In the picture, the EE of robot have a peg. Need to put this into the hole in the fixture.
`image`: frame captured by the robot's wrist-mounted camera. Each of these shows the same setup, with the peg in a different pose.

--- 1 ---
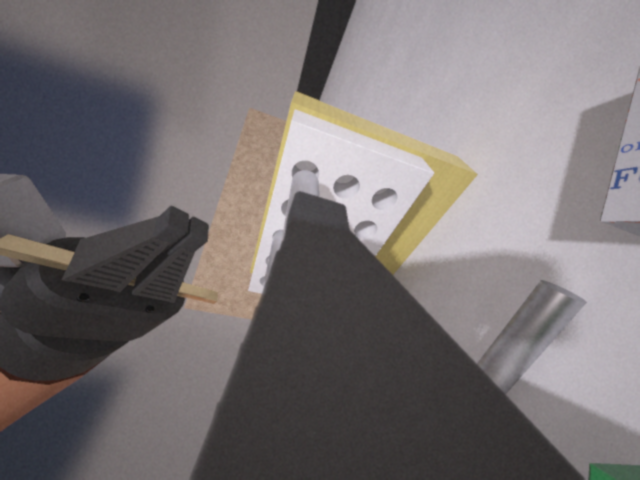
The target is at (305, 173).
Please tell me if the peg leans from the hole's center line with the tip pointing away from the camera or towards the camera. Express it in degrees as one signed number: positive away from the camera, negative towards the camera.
0
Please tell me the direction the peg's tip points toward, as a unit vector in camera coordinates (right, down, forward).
[-0.01, -0.66, 0.75]

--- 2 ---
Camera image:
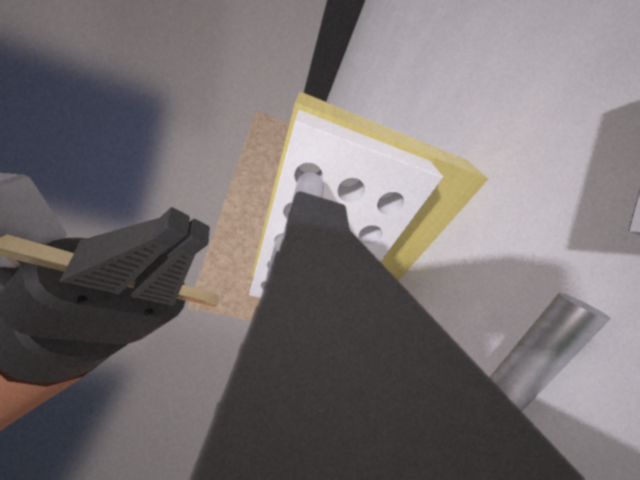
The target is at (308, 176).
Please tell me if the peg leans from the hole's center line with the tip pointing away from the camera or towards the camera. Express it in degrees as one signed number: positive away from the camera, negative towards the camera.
1
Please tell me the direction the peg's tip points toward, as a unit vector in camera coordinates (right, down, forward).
[0.05, -0.64, 0.77]

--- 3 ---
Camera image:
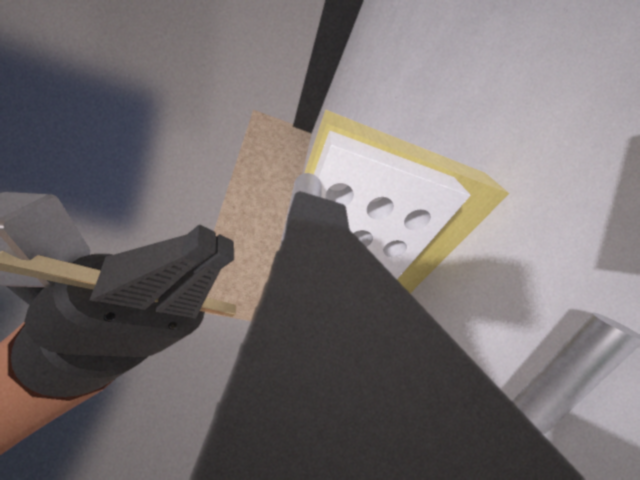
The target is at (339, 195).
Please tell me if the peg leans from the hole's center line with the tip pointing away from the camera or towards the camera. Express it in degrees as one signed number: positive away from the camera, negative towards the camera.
2
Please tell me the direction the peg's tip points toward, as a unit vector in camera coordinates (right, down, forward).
[0.02, -0.64, 0.77]

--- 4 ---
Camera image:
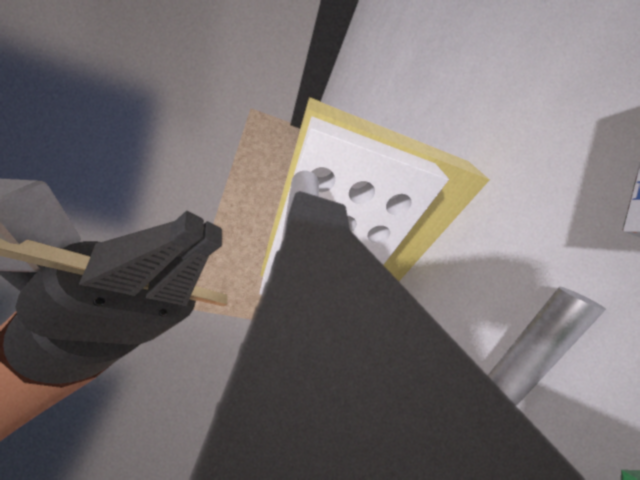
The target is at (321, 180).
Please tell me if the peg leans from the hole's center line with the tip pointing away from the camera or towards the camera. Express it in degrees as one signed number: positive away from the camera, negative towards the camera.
0
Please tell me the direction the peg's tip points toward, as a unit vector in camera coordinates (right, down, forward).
[-0.01, -0.66, 0.75]

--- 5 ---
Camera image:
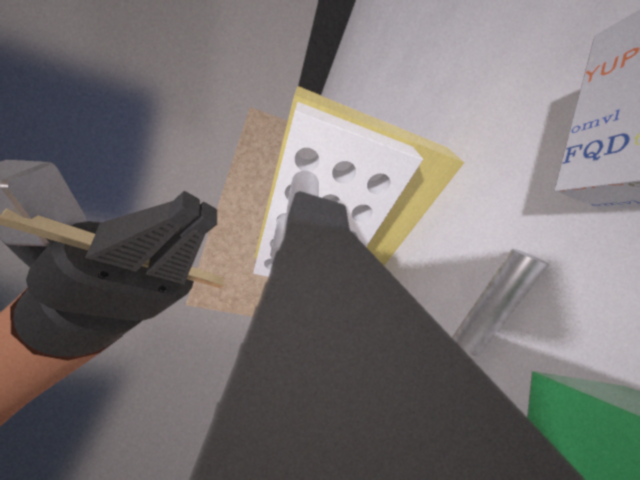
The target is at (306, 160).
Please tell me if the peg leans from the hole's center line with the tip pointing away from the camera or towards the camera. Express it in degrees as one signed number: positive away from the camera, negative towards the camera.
0
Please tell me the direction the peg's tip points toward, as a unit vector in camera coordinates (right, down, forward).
[-0.01, -0.66, 0.75]
